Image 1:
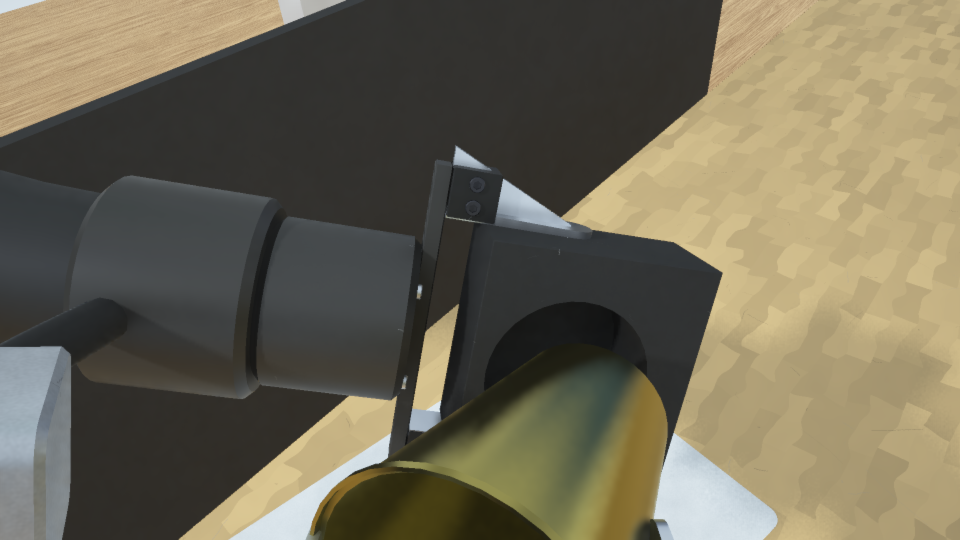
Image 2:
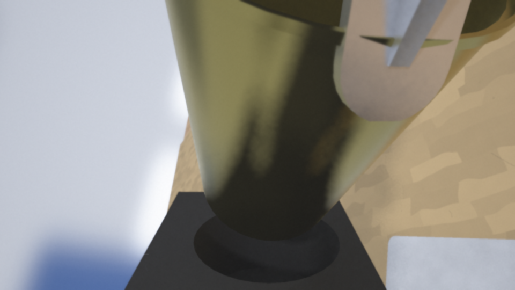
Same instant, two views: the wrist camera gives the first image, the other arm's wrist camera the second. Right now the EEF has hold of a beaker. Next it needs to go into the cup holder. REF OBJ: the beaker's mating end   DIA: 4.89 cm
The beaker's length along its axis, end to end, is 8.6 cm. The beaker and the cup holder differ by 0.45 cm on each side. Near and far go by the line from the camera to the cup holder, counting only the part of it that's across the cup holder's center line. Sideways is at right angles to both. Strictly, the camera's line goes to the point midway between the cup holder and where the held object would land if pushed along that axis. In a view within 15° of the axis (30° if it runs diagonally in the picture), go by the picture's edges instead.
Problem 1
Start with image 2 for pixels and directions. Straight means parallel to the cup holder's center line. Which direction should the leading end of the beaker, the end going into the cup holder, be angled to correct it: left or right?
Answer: right
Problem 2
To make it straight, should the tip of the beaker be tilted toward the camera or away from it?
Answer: The tip should be tilted 34° toward the camera.
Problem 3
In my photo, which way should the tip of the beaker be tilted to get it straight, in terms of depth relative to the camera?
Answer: Toward the camera
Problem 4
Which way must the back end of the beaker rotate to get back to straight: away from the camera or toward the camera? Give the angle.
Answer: Away from the camera, 34°
